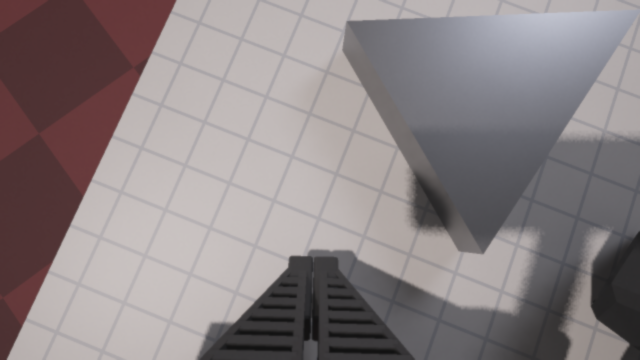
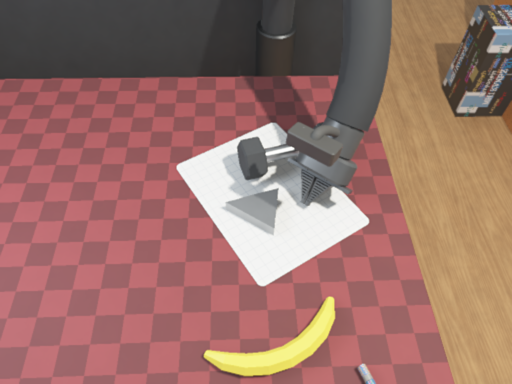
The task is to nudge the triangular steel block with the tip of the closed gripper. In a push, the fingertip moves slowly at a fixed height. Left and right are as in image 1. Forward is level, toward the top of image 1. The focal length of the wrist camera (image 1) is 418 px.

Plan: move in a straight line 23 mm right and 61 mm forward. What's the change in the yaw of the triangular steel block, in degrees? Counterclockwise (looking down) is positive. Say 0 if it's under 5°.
-18
